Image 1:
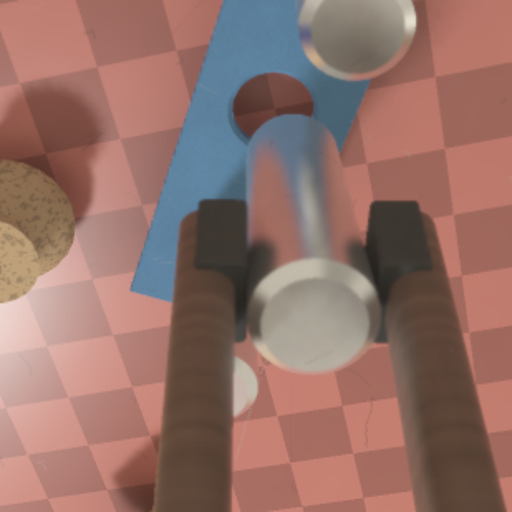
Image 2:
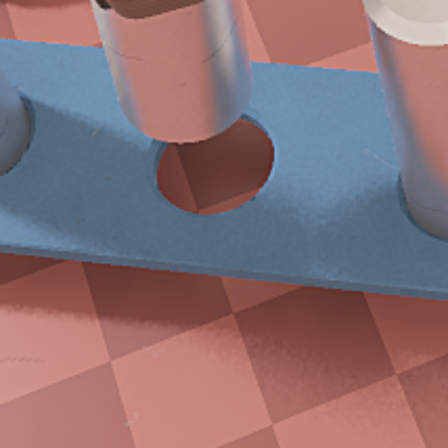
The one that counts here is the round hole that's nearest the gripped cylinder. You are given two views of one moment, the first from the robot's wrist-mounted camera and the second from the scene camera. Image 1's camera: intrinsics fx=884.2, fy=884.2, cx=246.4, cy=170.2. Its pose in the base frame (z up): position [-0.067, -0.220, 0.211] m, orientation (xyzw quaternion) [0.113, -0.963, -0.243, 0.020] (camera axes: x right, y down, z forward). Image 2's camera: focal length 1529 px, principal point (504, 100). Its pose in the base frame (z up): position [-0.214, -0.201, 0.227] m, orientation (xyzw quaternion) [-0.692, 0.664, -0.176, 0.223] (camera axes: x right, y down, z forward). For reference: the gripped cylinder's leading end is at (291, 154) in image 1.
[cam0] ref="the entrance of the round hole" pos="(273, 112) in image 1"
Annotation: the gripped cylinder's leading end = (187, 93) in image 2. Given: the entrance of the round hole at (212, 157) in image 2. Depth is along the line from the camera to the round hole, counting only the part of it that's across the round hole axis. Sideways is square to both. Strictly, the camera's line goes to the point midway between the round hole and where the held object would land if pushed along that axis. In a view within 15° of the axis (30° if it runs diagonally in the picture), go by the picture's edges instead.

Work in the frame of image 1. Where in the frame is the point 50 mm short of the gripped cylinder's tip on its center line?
(306, 262)

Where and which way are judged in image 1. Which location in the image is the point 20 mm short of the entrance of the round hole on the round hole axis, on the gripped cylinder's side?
(274, 149)

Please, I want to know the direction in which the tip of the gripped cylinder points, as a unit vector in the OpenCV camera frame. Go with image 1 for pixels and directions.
[0.00, -0.37, 0.93]

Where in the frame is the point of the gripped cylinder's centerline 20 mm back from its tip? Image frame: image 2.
(170, 14)

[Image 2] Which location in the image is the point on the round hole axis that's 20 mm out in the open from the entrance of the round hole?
(184, 90)

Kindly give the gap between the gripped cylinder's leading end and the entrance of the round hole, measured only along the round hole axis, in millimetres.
24.5 mm

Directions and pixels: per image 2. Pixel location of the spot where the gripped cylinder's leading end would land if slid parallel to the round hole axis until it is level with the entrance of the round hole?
(221, 175)

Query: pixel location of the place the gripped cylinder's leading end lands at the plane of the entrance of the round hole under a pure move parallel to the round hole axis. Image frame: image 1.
(288, 107)

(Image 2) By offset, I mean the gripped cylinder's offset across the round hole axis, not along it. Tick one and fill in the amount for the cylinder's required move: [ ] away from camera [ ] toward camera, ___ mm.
Away from camera, 3.9 mm

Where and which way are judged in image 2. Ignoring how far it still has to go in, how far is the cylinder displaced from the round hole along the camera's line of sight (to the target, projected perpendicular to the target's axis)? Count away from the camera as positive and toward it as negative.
-3.9 mm

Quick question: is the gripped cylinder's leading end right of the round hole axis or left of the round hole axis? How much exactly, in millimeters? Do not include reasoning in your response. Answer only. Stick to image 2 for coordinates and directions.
right, 0.2 mm

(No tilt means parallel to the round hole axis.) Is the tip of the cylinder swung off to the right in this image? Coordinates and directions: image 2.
No.

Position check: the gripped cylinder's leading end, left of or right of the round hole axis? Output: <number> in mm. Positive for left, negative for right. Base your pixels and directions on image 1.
-3.8

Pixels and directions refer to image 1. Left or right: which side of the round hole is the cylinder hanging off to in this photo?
right

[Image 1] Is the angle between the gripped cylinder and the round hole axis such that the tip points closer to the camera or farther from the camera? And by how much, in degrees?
farther, 6°

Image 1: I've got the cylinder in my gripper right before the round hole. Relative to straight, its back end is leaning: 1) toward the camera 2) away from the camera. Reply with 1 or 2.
1
